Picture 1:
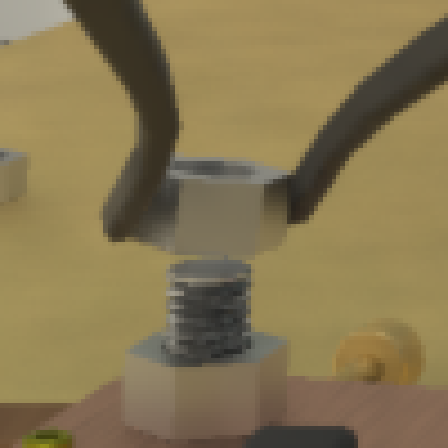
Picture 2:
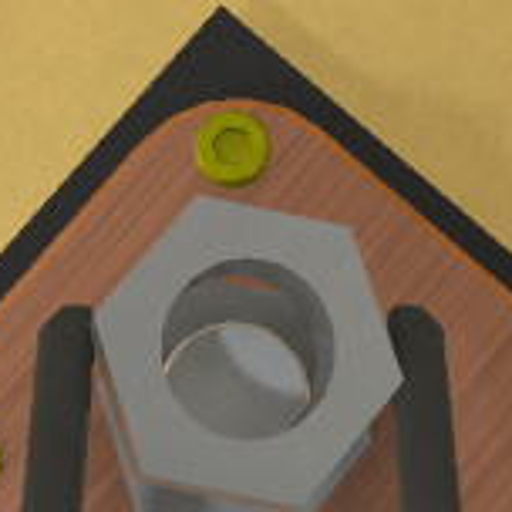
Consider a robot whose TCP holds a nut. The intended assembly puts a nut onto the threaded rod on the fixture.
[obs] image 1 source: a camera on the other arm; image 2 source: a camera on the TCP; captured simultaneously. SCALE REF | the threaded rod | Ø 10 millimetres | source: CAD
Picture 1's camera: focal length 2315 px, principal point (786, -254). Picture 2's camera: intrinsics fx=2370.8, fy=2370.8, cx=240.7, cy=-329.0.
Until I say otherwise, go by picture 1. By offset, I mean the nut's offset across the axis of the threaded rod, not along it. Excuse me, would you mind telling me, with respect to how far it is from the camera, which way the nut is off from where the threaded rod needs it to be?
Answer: Too far from the camera

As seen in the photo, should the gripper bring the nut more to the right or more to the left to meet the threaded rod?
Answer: It should bring it more to the right.

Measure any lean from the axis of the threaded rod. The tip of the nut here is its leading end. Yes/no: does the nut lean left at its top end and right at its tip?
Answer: no
